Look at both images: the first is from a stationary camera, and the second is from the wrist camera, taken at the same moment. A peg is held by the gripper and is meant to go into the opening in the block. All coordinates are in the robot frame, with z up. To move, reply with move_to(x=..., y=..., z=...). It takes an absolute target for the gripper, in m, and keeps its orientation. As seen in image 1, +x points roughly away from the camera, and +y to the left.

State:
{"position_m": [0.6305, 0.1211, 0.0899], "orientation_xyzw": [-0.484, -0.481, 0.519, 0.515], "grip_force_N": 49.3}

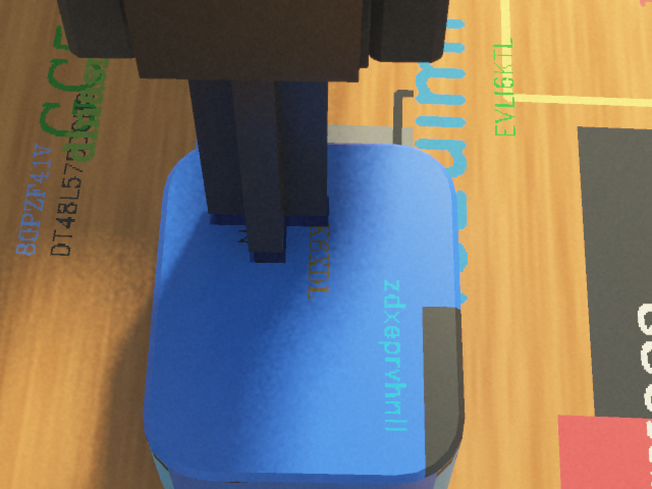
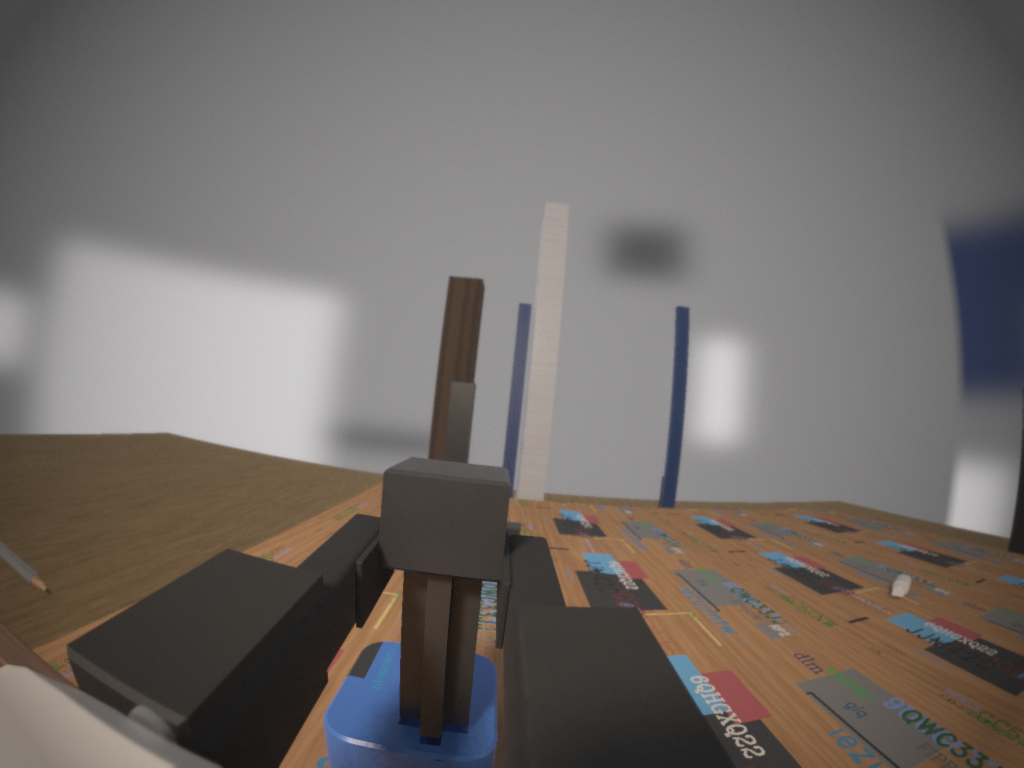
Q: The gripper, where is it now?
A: [0.6305, 0.1211, 0.0899]

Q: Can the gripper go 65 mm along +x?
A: move_to(x=0.6955, y=0.1211, z=0.0899)

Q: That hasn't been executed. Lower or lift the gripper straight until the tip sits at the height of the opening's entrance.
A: move_to(x=0.6305, y=0.1211, z=0.0863)
